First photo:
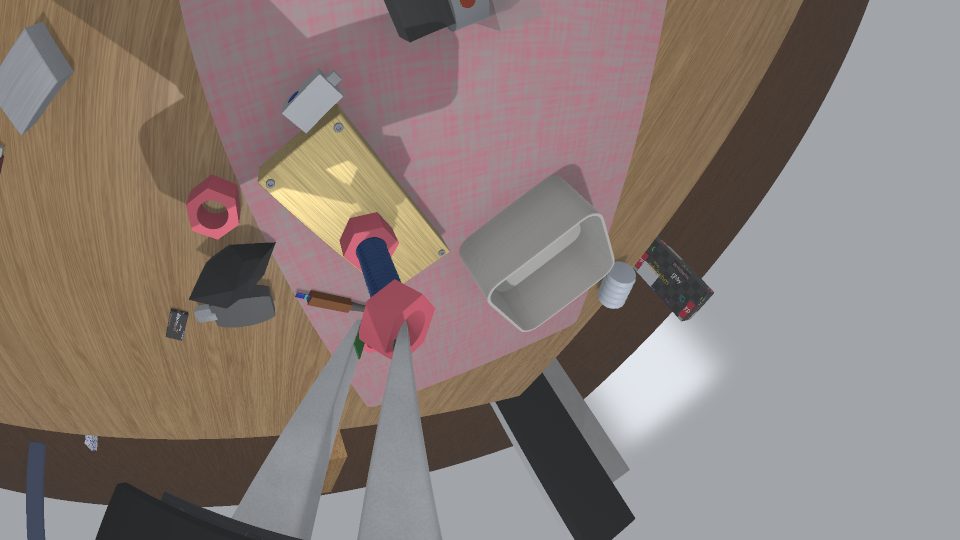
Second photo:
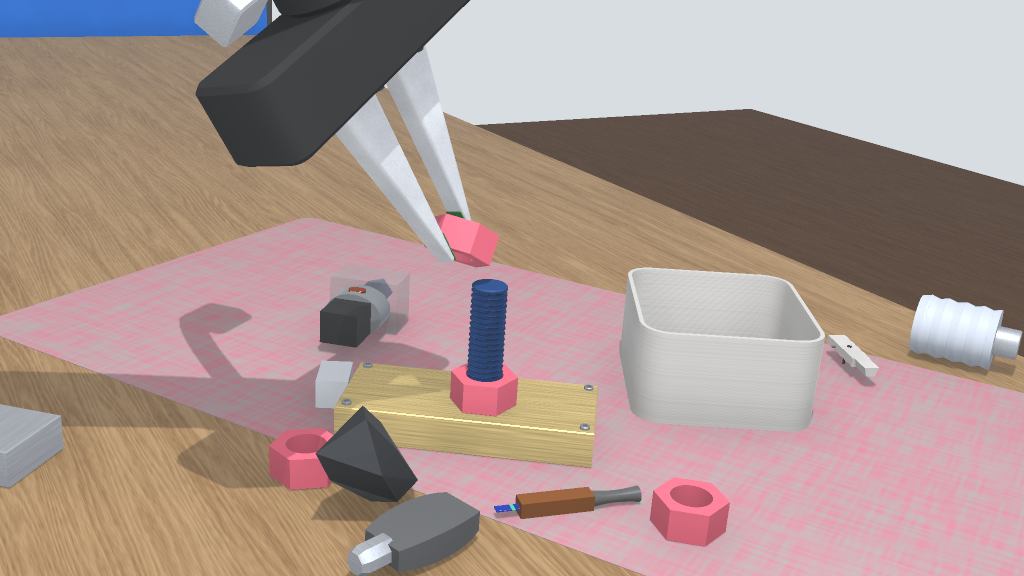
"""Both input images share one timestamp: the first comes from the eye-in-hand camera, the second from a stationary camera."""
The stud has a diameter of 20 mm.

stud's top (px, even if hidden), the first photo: (394, 311)
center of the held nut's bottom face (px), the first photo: (383, 314)
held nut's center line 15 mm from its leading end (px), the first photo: (407, 328)
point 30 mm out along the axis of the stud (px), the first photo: (412, 356)
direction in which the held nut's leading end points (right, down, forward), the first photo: [-0.85, -0.38, 0.36]
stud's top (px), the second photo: (490, 284)
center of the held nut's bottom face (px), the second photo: (456, 256)
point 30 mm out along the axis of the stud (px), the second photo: (493, 230)
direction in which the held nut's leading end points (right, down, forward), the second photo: [-0.31, 0.94, -0.17]
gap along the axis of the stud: 13.5 mm
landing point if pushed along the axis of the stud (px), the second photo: (455, 280)
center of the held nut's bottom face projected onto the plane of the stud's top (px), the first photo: (376, 294)
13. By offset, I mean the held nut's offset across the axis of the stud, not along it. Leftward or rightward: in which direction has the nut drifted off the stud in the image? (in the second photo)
Leftward
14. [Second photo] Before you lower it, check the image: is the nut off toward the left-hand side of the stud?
Yes
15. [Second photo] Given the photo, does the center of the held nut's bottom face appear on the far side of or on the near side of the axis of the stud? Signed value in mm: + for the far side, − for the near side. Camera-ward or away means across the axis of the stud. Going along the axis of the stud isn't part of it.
4.1
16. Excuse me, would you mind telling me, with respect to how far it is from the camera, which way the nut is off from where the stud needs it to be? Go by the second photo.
Too far from the camera
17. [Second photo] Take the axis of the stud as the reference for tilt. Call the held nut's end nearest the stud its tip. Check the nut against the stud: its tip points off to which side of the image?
Left
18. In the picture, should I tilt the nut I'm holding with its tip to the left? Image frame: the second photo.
No
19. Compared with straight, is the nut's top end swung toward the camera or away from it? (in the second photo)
The top end is swung away from the camera.
